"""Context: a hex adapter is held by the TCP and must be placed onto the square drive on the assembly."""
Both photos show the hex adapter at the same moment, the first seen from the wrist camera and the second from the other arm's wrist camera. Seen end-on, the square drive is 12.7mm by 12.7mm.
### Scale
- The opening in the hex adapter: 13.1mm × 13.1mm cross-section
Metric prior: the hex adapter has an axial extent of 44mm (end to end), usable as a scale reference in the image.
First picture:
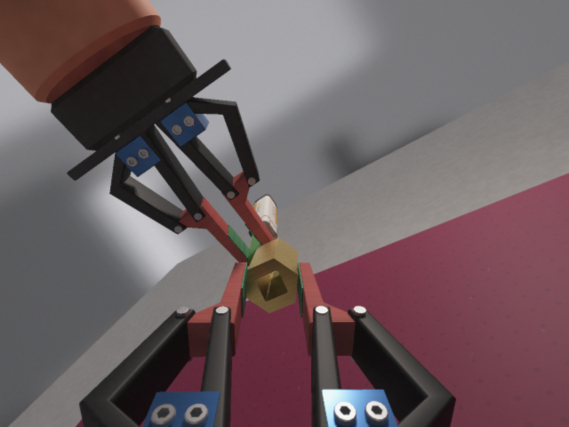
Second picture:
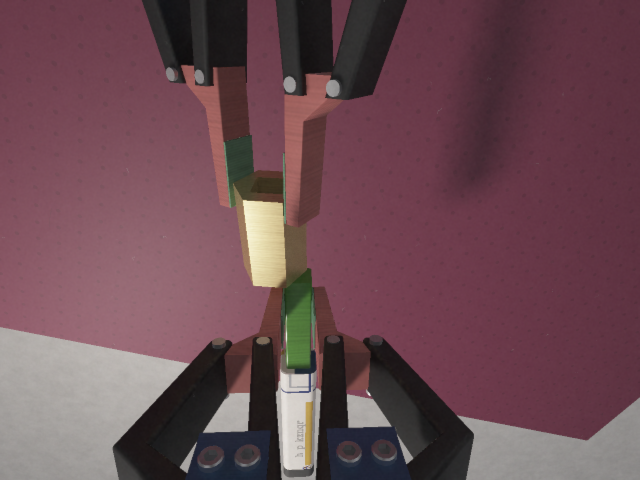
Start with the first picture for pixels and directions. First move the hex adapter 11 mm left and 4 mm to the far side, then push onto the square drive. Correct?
Not yet. Tilt the hex adapter's tail end 4.4 degrees right and 7.5 degrees to the far side, pivoting on its leading end. Turn it 7.9 degrees counterclockwise, as seen from its tail end. Then make that move, and guide it straight on.
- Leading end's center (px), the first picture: [276, 260]
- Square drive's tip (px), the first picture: [260, 263]
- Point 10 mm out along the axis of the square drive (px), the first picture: [259, 270]
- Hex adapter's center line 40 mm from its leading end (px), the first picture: [272, 283]
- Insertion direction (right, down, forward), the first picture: [-0.03, -0.29, 0.96]
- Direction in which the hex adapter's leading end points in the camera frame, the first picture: [0.04, -0.16, 0.99]
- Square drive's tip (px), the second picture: [298, 275]
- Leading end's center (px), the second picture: [275, 268]
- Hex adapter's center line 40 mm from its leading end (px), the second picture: [270, 194]
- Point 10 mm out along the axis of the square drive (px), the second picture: [298, 257]
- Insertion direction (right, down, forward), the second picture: [-0.03, 0.88, 0.47]
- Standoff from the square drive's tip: 2 mm
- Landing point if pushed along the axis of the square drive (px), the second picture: [275, 272]
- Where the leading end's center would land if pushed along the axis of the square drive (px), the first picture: [276, 258]
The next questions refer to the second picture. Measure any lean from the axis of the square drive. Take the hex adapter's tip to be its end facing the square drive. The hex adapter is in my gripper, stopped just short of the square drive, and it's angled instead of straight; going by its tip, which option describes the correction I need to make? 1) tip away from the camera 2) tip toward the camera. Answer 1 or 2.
2
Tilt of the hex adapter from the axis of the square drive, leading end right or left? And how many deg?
Right, 1.1 degrees
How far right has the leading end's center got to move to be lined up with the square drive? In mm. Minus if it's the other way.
11
